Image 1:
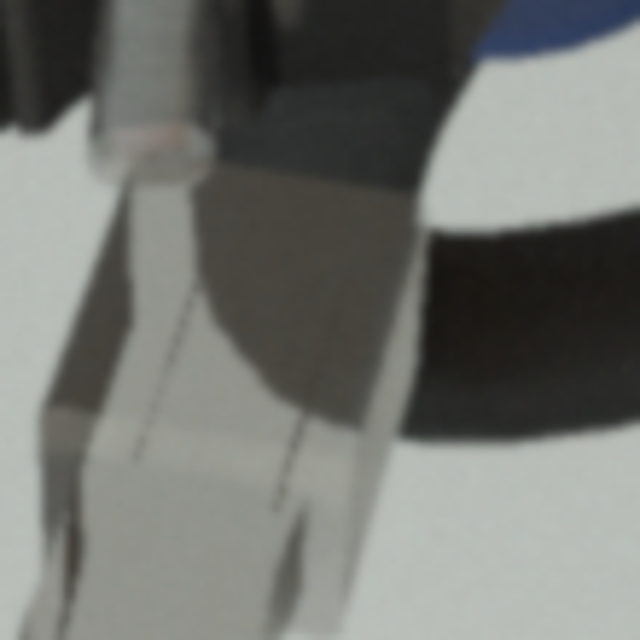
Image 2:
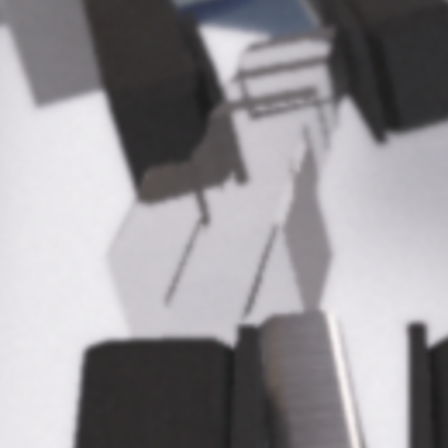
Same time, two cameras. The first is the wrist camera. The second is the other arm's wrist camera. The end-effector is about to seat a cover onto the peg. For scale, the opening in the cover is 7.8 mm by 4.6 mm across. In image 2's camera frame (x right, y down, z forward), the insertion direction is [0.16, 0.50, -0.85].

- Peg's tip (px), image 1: [148, 169]
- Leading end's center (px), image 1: [277, 267]
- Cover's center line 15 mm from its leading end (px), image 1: [213, 462]
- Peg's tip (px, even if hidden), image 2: [298, 328]
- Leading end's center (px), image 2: [208, 303]
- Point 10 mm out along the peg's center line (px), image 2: [290, 280]
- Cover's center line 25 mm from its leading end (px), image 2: [248, 195]
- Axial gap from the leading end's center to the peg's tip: 8.3 mm
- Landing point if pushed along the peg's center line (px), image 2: [211, 344]
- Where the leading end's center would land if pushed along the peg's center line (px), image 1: [282, 167]
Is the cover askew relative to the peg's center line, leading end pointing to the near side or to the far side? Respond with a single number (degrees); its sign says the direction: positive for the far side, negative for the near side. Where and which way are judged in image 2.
0
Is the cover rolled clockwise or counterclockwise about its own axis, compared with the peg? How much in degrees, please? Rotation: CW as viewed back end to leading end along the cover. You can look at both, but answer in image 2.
9 degrees clockwise
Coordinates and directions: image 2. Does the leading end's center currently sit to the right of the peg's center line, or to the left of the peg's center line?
Left
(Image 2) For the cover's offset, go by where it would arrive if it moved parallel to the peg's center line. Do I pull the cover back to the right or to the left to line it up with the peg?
right
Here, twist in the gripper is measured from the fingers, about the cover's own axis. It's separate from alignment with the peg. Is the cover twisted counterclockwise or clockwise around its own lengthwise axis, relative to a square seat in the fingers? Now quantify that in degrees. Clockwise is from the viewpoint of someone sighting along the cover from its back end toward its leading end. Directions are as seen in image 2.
0 degrees
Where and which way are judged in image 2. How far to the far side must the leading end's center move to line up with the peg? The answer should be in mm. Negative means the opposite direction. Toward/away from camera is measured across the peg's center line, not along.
-0.7
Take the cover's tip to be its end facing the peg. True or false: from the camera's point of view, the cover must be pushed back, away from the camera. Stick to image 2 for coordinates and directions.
False
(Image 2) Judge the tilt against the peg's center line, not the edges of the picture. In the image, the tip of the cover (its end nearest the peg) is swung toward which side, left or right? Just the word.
left
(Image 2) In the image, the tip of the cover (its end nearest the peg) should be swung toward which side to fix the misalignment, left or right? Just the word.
right
